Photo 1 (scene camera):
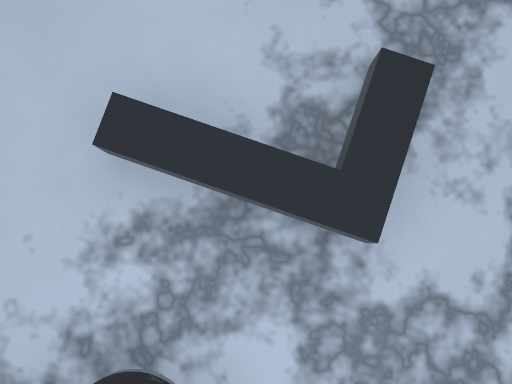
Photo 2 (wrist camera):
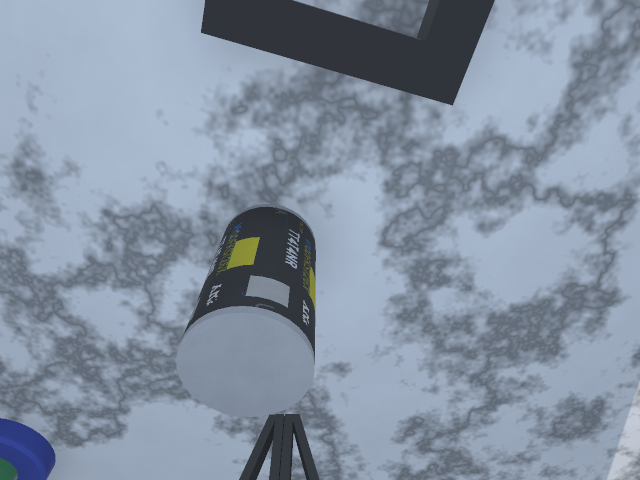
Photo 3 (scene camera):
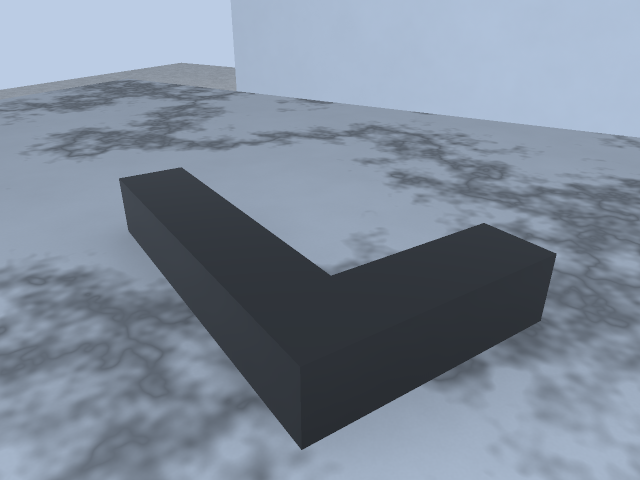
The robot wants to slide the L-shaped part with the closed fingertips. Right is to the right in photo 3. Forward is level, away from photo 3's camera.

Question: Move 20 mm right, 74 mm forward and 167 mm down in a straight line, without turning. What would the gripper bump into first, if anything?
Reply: Nothing
